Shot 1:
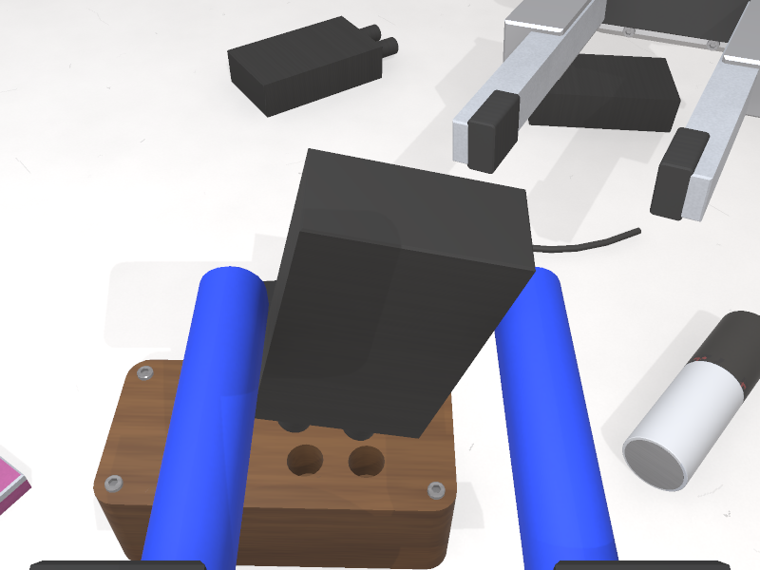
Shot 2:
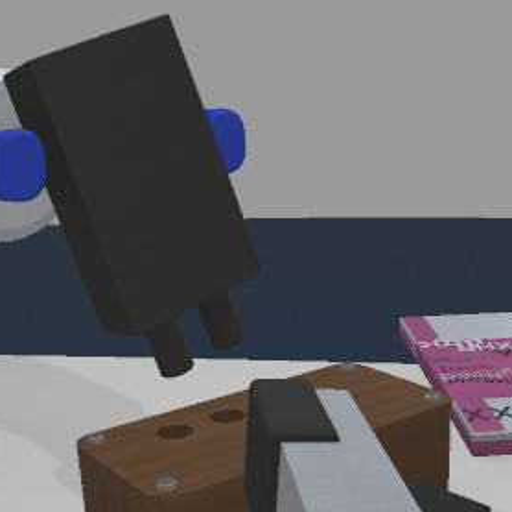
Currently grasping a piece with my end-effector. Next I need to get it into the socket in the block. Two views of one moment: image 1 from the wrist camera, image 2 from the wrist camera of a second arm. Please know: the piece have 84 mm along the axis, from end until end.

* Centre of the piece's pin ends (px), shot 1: (326, 421)
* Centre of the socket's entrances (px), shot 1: (335, 460)
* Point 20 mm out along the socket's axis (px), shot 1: (333, 418)
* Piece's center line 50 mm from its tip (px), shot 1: (373, 315)
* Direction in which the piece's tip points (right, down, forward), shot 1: [-0.24, 0.56, 0.79]
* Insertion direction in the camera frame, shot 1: [-0.01, 0.69, 0.72]
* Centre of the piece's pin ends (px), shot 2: (204, 357)
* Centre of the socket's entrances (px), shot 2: (201, 423)
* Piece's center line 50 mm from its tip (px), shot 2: (134, 172)
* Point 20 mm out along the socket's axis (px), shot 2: (196, 350)
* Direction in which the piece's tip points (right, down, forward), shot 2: [0.35, 0.89, 0.30]
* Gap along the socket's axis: 18 mm
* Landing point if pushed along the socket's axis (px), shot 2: (208, 422)
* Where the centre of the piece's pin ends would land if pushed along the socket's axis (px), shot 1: (328, 458)
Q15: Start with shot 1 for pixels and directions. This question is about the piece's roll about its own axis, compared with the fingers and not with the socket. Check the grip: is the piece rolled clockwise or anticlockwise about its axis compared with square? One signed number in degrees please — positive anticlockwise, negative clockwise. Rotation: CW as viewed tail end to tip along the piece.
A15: -1
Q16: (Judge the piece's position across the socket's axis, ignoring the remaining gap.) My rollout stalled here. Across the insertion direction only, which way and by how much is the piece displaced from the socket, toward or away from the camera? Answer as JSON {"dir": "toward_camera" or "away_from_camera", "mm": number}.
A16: {"dir": "away_from_camera", "mm": 1}
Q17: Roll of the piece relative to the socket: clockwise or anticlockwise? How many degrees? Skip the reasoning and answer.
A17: Anticlockwise, 1 degree
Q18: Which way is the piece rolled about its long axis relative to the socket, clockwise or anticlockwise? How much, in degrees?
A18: Anticlockwise, 1 degree
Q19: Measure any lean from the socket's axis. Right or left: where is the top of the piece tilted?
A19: right
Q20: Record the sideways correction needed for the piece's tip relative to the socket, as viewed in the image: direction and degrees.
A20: Right, 12°
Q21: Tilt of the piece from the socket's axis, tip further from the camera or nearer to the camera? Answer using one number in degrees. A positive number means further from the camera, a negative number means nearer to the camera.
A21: 10
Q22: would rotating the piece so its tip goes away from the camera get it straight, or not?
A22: no
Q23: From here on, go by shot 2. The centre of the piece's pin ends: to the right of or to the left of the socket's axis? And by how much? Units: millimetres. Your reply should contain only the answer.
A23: Right, 2 mm
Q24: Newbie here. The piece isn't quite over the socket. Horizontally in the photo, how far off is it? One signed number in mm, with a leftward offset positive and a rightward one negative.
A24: -2 mm
